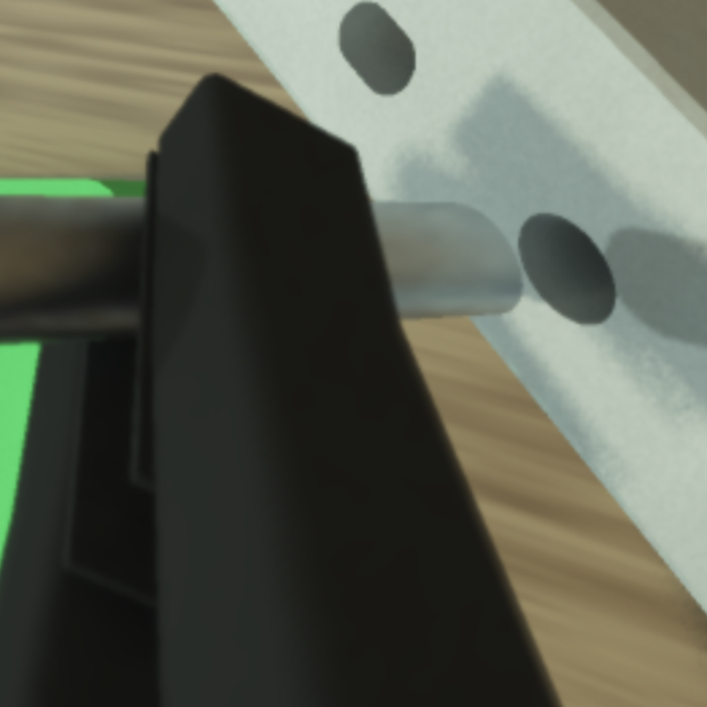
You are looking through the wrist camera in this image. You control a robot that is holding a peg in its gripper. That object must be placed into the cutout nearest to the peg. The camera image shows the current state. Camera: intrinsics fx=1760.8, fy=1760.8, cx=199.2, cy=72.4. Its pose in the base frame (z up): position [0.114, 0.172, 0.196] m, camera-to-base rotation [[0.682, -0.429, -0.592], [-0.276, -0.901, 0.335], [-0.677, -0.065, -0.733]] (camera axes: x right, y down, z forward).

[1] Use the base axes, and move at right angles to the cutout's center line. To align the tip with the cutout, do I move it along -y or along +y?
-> -y
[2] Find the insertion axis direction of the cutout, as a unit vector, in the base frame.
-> [0.00, 0.00, -1.00]
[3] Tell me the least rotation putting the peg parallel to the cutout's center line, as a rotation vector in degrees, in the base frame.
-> [0, 0, 0]
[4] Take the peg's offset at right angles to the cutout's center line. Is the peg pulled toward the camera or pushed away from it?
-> pushed
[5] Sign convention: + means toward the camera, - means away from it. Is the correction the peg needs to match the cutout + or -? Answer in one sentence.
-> The correction is +.
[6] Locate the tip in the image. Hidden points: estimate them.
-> (475, 257)
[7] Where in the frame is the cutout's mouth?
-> (566, 268)
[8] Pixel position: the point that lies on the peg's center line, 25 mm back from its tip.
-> (312, 261)
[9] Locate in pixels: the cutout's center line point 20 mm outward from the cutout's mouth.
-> (451, 272)
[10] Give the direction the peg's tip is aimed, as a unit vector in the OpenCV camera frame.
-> [0.68, 0.07, 0.73]
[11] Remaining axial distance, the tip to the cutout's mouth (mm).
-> 11.4 mm
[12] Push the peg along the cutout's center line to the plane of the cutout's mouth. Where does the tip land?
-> (538, 256)
